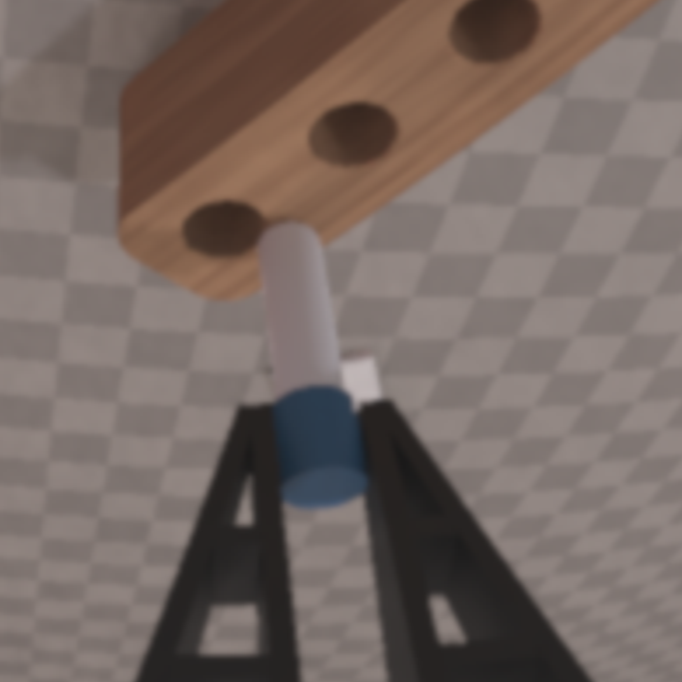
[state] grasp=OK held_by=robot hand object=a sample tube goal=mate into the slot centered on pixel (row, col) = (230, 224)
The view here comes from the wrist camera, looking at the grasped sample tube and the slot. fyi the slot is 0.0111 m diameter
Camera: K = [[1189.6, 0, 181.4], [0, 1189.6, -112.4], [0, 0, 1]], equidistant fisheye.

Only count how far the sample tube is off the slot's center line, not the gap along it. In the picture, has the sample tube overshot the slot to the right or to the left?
It has overshot to the right.
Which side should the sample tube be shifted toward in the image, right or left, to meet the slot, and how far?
Left, 8.1 mm
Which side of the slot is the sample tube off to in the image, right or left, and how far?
Right, 8.1 mm
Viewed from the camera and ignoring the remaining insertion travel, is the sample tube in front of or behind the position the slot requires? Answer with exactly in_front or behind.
behind
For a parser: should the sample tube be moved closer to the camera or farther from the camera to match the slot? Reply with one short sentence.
It should be moved closer to the camera.
